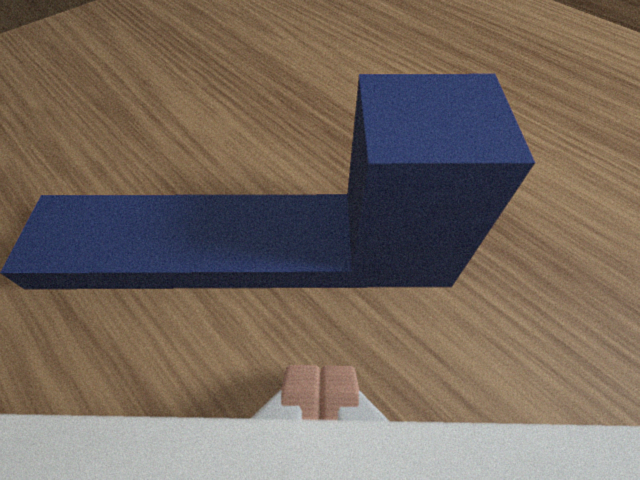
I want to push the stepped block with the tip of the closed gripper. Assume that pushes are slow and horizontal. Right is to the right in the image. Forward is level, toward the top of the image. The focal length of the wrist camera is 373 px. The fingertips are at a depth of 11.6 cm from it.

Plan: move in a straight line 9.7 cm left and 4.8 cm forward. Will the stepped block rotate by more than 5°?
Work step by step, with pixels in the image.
The push goes from (320, 382) to (65, 250).
In the image, it goes mostly left.
The center of mass is at (318, 214). Projected to the push's height, it's at (318, 233).
The push's line passes below the center of mass.
Pushing left, below the center of mass, turns it clockwise.
Answer: Yes.

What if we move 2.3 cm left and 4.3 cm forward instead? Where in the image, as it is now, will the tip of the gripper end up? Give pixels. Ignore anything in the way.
(257, 261)
